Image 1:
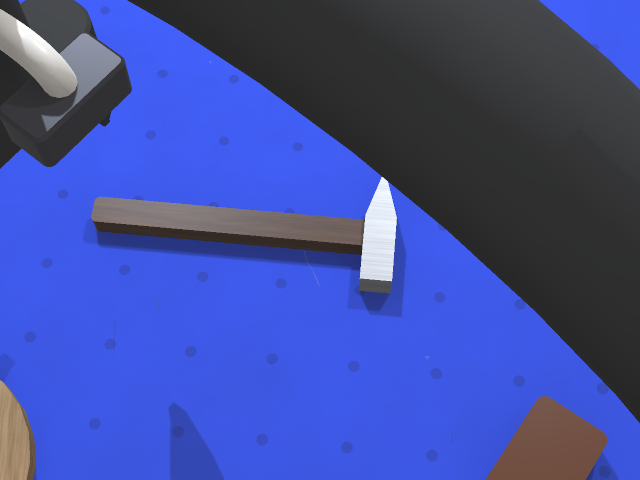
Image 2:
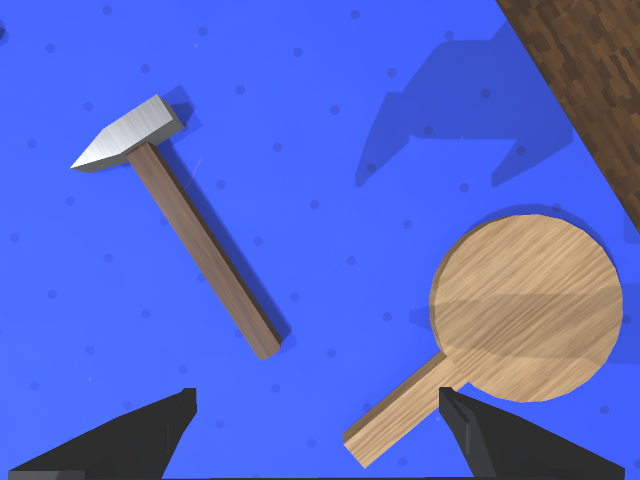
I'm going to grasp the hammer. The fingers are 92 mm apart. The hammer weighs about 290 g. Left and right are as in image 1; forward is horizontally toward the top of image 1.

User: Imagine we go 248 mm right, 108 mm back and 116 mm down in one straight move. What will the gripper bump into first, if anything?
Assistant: Nothing
